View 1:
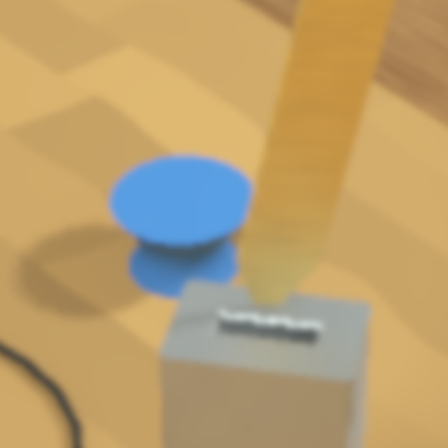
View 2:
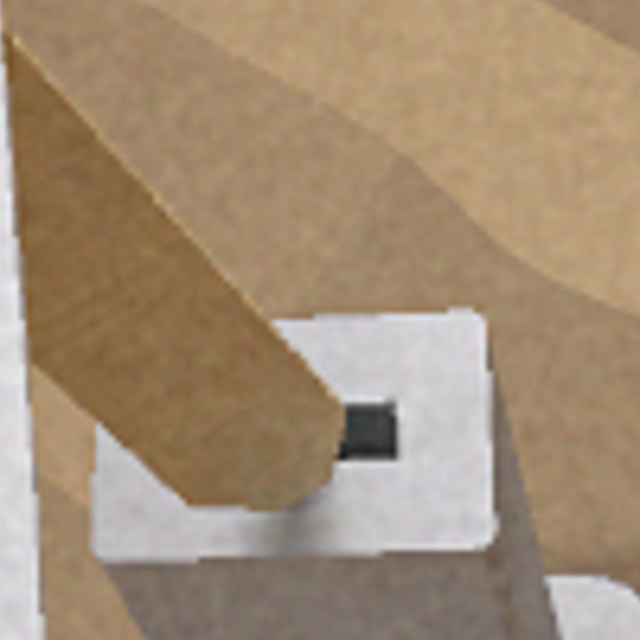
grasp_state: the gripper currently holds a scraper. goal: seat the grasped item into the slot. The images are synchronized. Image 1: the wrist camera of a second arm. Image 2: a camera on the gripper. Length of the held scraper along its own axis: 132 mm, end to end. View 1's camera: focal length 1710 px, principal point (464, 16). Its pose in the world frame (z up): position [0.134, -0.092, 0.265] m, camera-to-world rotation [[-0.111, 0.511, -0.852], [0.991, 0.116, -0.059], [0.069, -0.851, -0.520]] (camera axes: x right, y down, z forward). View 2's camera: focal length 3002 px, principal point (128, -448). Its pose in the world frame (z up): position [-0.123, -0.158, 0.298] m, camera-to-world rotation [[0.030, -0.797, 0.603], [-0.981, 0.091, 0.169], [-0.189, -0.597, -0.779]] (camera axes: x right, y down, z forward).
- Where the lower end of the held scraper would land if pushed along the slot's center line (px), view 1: (266, 307)
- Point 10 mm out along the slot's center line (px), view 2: (268, 378)
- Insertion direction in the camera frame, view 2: [0.19, 0.60, 0.78]
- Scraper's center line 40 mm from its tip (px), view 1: (326, 80)
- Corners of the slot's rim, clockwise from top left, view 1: (220, 314), (319, 326), (315, 344), (214, 331)
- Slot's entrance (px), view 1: (267, 328)
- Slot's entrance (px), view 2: (290, 434)
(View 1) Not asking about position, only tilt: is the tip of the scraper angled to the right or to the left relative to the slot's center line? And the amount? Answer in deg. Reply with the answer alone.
Left, 10.7°
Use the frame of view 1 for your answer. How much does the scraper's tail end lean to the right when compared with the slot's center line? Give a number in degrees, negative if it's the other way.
+10.7
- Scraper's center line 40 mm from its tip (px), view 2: (77, 262)
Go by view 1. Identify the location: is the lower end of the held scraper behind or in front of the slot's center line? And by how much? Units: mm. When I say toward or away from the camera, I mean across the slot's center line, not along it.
Behind, 4.5 mm
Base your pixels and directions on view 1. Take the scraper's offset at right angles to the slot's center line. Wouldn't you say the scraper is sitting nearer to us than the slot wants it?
No
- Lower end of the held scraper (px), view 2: (303, 492)
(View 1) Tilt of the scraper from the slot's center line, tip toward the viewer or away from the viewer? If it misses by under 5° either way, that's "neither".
neither
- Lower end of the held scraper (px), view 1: (267, 303)
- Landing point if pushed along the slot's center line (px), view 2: (305, 497)
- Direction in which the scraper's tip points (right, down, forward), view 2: [0.37, 0.56, 0.74]
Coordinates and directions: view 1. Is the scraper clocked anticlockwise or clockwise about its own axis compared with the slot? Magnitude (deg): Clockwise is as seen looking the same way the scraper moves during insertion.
Anticlockwise, 24.8°
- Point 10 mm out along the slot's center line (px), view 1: (268, 274)
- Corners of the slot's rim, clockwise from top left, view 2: (188, 413), (394, 404), (395, 456), (187, 464)
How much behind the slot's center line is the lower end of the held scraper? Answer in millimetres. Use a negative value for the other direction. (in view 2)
-4.5
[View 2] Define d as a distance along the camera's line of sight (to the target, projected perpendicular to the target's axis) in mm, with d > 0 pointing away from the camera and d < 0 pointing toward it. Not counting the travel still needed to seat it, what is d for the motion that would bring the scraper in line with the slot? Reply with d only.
4.5
